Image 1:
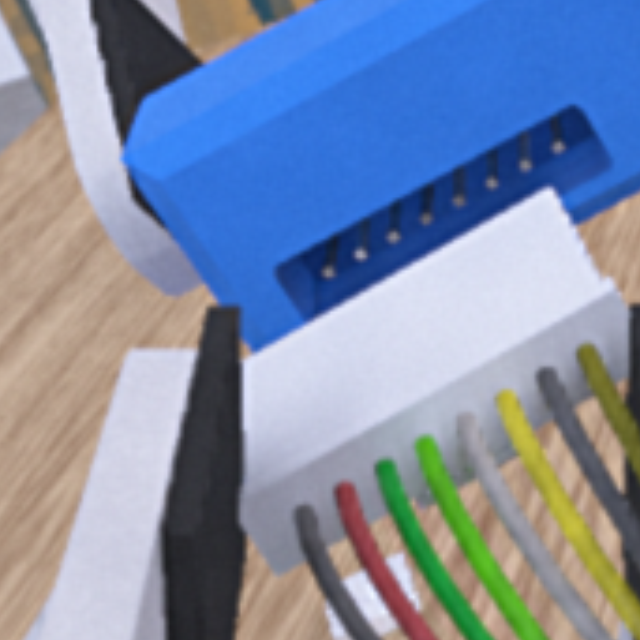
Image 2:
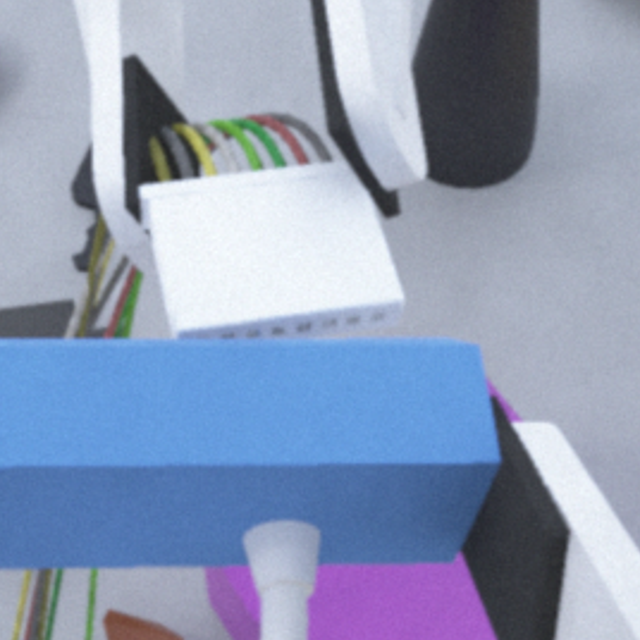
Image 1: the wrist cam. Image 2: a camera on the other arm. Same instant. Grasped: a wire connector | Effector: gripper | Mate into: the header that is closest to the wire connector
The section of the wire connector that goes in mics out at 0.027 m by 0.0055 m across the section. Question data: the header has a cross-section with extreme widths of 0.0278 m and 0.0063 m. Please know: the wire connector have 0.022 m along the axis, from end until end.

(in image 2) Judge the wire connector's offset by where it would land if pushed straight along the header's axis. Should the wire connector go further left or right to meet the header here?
left
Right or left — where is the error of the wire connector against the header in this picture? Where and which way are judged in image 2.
Right
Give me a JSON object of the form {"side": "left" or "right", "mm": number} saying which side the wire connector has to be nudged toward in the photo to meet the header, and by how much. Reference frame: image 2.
{"side": "left", "mm": 3}
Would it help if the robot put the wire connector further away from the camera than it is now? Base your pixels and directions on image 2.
No
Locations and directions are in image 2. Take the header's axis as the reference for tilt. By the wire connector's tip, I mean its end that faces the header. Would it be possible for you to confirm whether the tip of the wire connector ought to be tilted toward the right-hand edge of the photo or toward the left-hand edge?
It ought to be tilted toward the left-hand edge.
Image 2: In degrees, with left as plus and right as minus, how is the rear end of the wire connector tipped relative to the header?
+8°
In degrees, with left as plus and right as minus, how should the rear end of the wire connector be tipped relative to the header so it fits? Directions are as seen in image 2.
-8°
